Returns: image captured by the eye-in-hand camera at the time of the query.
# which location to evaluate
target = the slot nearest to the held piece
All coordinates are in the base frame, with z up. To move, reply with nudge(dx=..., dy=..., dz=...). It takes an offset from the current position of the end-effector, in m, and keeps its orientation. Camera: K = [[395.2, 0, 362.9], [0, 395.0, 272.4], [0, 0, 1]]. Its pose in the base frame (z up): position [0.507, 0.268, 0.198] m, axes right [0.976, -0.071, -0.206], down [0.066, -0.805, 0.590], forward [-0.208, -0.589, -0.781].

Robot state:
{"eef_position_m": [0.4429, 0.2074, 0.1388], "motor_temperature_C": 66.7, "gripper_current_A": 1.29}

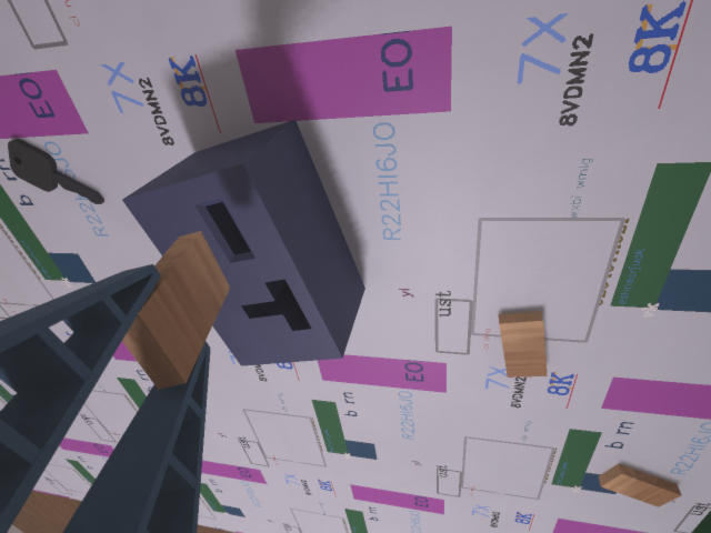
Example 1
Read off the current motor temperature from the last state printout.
66.7 C

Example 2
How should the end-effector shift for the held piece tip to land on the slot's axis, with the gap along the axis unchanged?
nudge(dx=-0.0073, dy=-0.0041, dz=0.0000)
